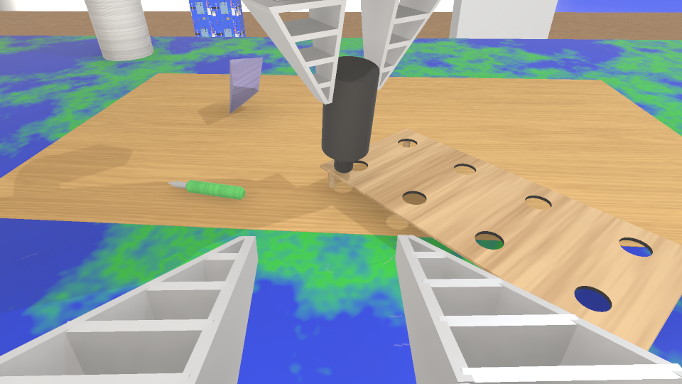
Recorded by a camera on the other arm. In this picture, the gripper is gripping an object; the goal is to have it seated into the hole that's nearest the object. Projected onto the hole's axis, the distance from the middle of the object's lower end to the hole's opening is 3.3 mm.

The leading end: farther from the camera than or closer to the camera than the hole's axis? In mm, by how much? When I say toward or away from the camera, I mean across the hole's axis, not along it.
closer, 7 mm
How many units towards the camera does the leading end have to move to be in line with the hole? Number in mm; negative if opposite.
-7
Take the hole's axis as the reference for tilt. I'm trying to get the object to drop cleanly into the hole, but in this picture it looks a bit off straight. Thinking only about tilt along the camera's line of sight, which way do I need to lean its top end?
Away from the camera
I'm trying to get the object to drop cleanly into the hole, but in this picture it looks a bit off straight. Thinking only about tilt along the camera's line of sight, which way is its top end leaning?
Toward the camera
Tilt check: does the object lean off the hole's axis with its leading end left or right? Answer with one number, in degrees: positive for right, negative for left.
-4.5
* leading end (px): (343, 166)
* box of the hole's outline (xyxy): [346, 160, 368, 171]
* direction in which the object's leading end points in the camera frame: [-0.06, 0.72, 0.69]
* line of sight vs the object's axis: 49.6°
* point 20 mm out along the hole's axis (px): (357, 136)
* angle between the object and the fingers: 7.6°
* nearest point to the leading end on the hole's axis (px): (357, 160)
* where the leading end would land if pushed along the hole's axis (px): (343, 171)
